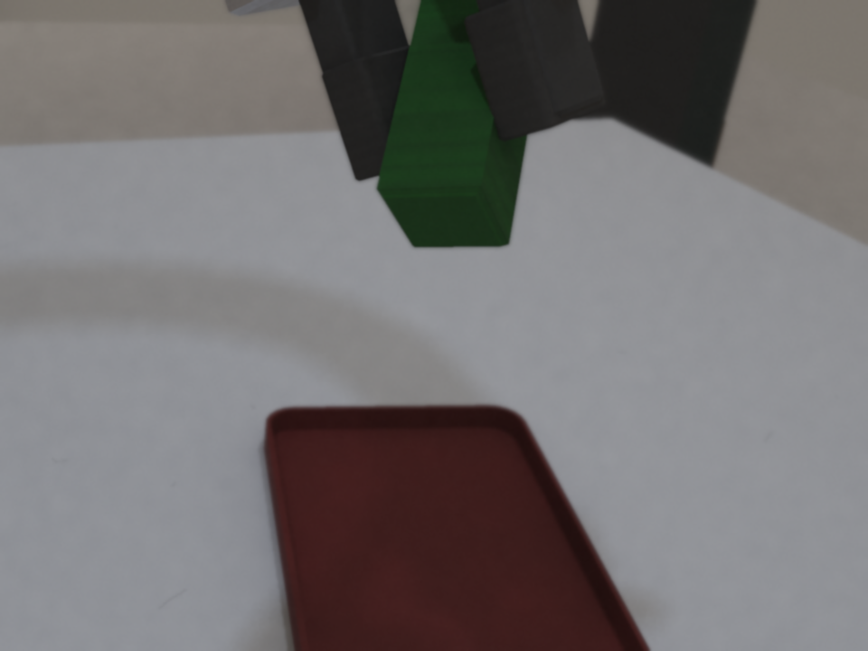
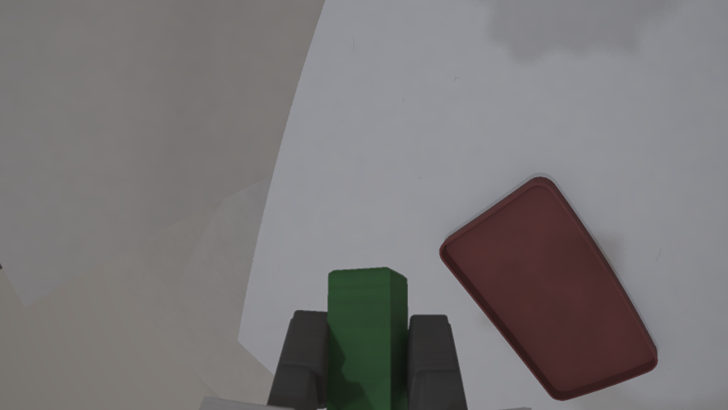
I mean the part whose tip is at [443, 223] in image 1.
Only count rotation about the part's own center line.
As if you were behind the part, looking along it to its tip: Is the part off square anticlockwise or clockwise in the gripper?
anticlockwise
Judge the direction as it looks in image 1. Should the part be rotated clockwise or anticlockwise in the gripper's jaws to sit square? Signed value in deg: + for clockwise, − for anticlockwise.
-20
